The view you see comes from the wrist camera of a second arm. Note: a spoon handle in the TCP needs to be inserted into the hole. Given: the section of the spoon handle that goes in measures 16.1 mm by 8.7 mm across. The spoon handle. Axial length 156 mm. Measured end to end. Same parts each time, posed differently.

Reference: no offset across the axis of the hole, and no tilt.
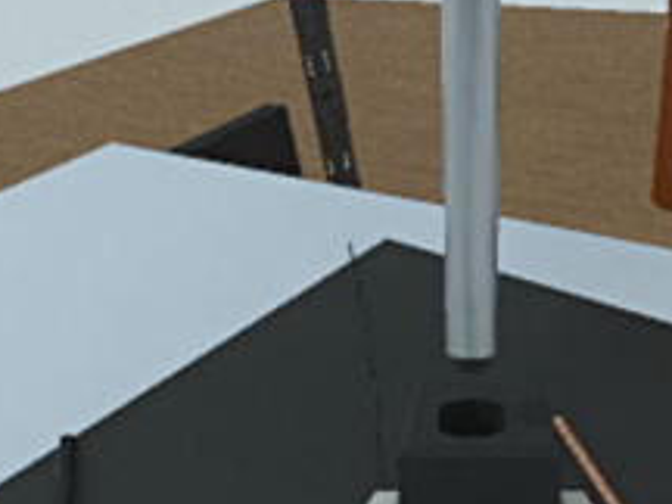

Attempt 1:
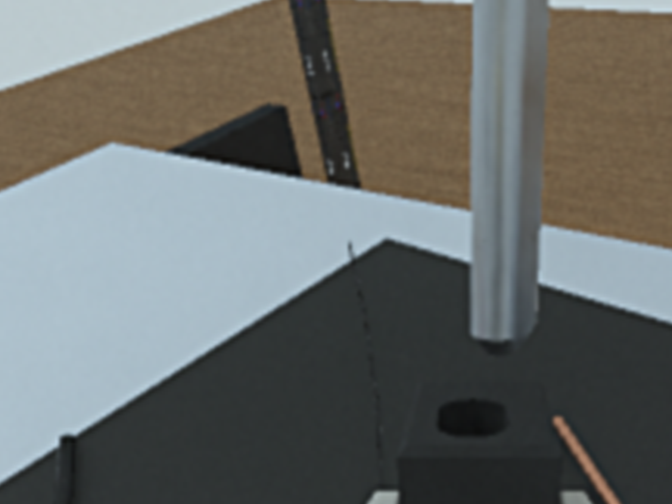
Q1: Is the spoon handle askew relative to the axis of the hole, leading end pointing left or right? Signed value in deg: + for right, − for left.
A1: 0

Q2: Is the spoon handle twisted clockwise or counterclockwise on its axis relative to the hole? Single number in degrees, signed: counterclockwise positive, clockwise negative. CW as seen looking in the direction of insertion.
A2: -26

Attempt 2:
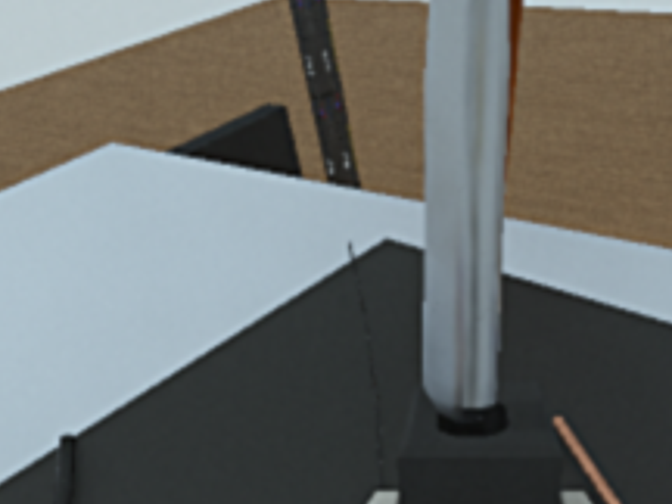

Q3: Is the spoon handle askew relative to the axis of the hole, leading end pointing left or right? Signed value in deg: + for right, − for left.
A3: -2

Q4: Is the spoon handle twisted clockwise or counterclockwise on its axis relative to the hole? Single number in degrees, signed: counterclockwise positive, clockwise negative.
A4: 36

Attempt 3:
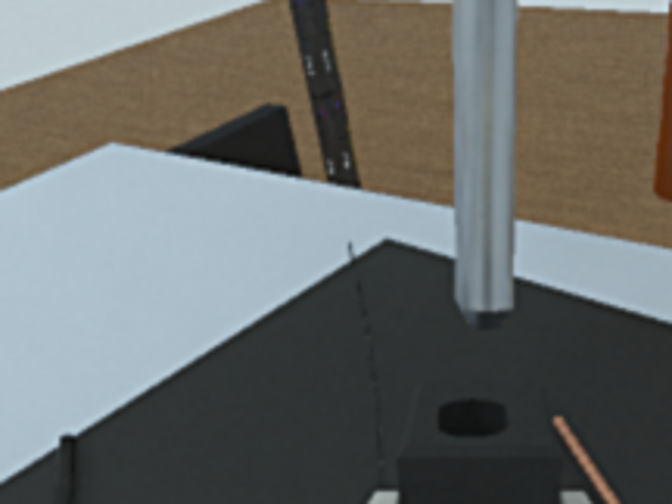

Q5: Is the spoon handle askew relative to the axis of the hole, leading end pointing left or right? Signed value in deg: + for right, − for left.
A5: 0

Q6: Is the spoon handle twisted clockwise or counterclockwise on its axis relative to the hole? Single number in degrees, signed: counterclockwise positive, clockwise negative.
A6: 10

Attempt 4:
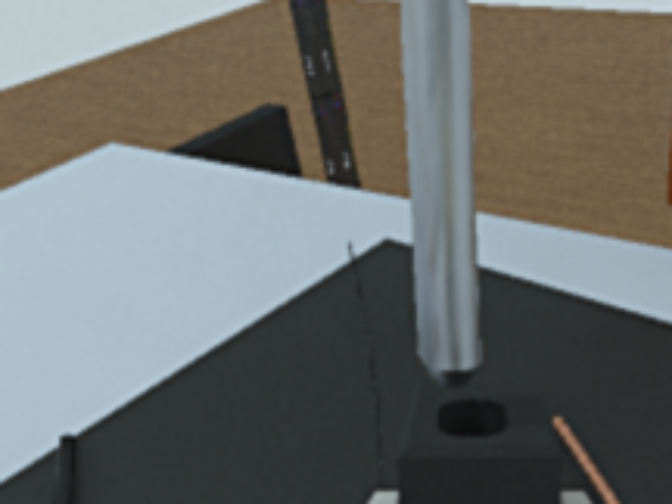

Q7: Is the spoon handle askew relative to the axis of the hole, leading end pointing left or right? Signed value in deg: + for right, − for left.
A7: 2

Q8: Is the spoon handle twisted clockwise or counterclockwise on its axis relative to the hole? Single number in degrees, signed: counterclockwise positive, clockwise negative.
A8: 20

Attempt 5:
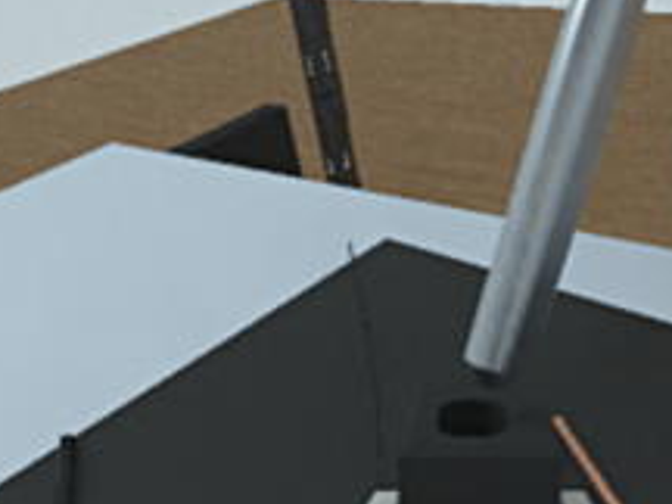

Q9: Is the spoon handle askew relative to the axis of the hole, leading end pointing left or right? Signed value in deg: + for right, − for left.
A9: -16

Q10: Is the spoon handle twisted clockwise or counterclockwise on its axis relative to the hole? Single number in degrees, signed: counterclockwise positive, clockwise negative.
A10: -31

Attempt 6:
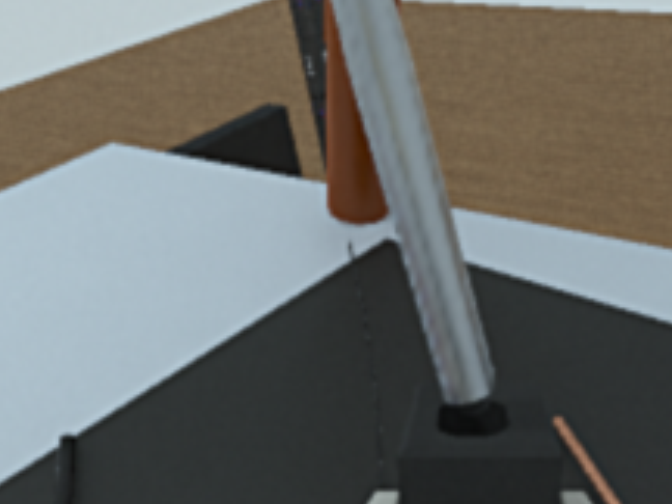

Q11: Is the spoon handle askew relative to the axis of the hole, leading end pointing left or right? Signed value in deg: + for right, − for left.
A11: 14

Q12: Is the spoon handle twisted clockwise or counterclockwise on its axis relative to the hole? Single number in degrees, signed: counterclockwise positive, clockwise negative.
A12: -1
